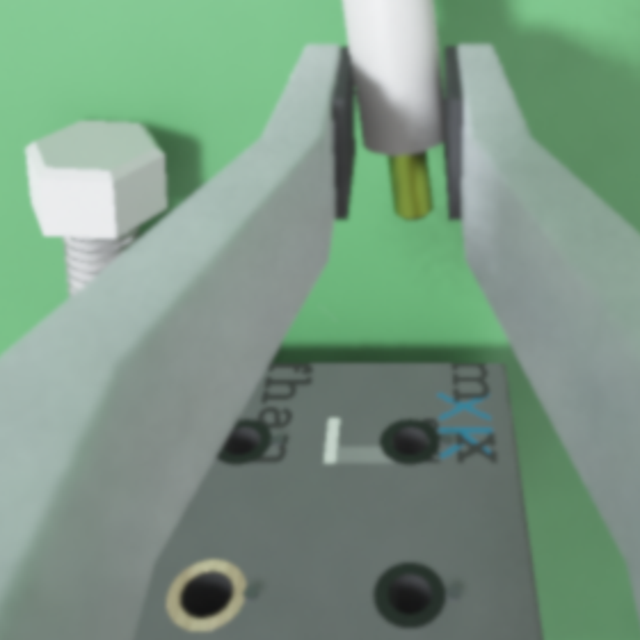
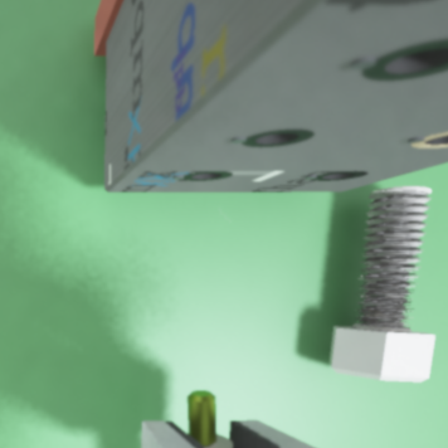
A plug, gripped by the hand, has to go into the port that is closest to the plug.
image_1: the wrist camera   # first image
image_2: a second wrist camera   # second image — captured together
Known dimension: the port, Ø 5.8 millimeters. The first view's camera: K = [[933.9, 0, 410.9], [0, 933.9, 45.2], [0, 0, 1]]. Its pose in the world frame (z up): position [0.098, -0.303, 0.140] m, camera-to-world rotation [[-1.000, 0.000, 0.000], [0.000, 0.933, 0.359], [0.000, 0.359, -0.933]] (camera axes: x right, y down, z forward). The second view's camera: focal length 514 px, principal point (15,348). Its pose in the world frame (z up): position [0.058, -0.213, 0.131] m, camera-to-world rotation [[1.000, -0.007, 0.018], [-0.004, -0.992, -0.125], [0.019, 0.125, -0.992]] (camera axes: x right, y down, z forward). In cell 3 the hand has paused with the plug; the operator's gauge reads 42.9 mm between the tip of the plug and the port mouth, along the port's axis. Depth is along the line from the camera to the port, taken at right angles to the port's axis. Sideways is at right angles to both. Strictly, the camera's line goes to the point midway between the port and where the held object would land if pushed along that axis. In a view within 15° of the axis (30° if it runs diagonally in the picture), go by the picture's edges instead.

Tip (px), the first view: (414,214)
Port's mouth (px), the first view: (410,441)
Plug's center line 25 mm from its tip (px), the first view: (392,38)
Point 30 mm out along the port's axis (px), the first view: (409,279)
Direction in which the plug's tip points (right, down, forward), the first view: [0.11, 0.96, 0.25]
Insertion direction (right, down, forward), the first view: [0.00, 0.93, 0.36]
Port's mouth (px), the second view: (206,176)
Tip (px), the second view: (201,393)
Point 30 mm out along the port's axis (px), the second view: (200,327)
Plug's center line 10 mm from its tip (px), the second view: (202,438)
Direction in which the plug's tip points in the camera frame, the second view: [-0.11, -0.96, -0.24]
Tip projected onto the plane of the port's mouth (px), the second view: (210,172)
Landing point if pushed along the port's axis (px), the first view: (414,457)
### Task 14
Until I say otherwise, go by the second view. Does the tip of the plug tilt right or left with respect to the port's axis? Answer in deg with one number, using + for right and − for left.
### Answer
-4
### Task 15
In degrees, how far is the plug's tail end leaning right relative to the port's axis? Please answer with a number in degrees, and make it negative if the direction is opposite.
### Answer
+4
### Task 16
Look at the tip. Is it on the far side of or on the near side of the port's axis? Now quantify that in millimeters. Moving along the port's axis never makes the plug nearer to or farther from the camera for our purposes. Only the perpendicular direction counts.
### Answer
Near side, 3.3 mm
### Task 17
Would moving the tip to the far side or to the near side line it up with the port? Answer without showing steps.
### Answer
Far side
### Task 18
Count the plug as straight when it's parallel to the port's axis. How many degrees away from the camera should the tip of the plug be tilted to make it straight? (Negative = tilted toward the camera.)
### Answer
9°
